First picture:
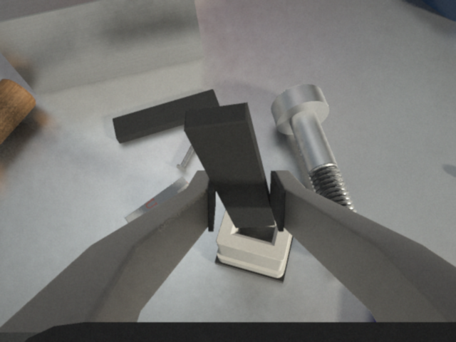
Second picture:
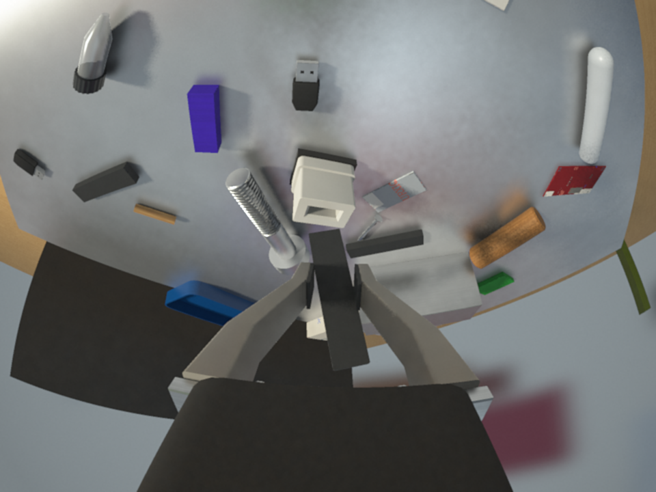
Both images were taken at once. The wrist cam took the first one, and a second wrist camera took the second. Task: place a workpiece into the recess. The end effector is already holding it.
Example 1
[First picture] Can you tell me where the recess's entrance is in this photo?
(254, 229)
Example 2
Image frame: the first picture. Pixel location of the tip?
(255, 220)
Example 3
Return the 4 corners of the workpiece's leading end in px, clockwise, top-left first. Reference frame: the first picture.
(236, 215), (273, 212), (273, 224), (236, 227)
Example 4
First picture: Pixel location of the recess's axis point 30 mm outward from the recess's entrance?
(255, 209)
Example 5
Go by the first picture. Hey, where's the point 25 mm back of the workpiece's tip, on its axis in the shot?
(246, 198)
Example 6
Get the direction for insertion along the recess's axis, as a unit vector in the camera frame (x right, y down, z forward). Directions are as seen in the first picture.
[0.07, 0.45, 0.89]
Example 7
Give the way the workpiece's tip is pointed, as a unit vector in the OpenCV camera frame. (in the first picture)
[0.21, 0.50, 0.84]
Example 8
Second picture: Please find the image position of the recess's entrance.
(323, 214)
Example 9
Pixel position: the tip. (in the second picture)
(324, 233)
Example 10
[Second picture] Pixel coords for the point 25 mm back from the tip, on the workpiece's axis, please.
(331, 269)
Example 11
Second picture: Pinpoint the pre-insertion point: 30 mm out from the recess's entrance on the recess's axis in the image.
(324, 253)
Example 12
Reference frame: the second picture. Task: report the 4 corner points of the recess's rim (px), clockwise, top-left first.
(309, 207), (340, 212), (336, 220), (306, 215)
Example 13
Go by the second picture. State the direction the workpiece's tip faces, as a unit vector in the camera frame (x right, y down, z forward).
[-0.19, -0.87, 0.45]
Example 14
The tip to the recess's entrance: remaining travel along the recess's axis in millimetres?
15.6 mm
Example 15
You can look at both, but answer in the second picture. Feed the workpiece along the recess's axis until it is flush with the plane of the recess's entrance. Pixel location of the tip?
(323, 213)
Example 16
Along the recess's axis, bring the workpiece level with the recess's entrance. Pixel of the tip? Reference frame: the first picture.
(254, 229)
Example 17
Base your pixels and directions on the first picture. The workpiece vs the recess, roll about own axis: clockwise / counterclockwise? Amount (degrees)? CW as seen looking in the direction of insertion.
16.4° counterclockwise
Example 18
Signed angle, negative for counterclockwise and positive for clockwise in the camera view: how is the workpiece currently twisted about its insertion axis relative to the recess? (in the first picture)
-16.4°
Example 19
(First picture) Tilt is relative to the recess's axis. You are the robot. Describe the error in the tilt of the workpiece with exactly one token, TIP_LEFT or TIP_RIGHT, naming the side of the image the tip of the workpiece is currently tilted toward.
TIP_RIGHT
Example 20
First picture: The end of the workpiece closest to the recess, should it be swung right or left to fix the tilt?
It should be swung left.
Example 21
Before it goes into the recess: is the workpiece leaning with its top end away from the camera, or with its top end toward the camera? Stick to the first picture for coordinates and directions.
away
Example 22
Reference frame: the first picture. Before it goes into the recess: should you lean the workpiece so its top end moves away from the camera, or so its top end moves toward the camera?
toward
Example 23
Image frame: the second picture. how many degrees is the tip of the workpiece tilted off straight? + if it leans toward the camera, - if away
+3.9°
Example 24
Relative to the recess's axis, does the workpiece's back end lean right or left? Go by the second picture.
right
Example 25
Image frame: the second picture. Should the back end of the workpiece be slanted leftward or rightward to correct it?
It should be slanted leftward.
